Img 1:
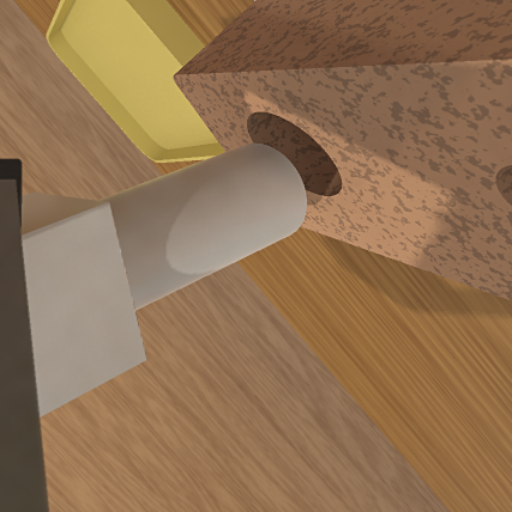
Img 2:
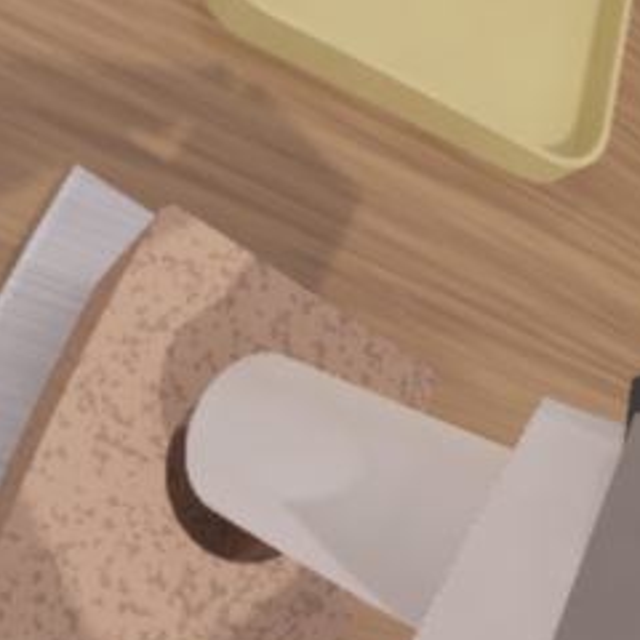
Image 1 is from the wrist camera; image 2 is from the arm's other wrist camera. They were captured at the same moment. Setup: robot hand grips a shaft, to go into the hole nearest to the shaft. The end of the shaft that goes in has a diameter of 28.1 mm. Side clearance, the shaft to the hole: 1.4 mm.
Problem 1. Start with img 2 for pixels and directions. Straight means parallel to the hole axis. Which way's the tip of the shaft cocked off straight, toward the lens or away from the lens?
Toward
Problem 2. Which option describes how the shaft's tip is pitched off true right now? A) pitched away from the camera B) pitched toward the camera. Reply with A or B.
B
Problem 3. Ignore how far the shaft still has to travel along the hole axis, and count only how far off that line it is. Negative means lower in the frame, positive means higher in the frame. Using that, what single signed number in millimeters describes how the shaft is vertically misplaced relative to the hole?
+7.1 mm
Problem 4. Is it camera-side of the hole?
Yes.
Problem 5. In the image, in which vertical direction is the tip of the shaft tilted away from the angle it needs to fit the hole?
Up
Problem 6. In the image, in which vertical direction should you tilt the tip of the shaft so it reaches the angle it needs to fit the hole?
Down
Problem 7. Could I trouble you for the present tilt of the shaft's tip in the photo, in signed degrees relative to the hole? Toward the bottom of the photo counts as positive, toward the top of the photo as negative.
-28.7°
